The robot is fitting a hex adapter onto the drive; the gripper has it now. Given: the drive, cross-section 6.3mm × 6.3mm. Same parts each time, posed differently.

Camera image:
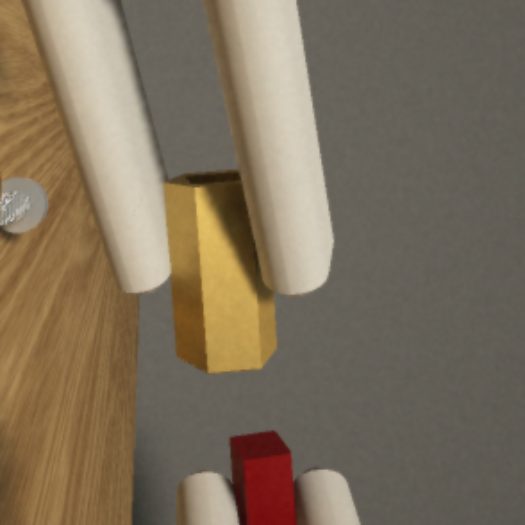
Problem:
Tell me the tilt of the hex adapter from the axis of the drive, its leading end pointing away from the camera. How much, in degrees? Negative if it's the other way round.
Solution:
2
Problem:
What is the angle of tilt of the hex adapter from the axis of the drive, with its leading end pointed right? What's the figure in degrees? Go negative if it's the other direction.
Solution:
-1
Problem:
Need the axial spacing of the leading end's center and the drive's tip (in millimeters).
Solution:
12 mm

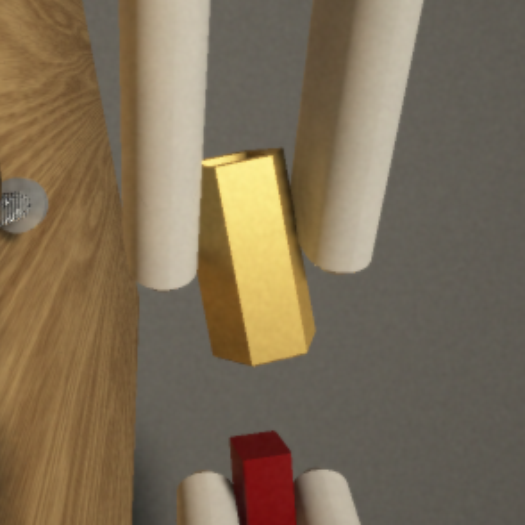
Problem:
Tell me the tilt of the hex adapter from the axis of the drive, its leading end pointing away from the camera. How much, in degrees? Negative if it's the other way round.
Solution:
1
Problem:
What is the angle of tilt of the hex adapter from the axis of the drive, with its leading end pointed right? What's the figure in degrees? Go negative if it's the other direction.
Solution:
6
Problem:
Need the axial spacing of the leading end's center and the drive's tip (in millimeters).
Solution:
14 mm

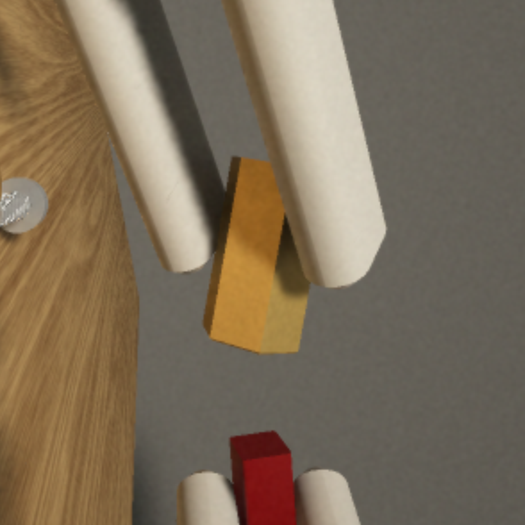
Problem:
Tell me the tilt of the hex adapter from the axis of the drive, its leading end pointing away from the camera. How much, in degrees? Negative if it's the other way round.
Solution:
-6
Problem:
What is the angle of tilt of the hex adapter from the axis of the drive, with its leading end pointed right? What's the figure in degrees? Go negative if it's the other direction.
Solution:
-14
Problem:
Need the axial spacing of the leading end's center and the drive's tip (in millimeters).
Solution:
13 mm

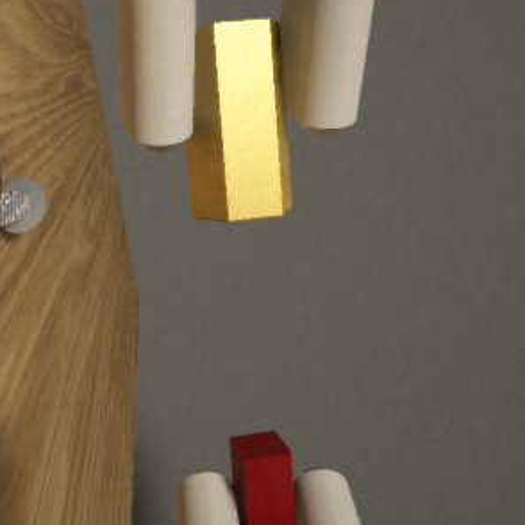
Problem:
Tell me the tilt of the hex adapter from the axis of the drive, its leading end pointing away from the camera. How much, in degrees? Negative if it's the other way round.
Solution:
0
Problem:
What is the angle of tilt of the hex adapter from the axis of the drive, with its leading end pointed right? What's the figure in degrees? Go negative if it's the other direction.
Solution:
0
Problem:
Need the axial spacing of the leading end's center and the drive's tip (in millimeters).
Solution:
30 mm
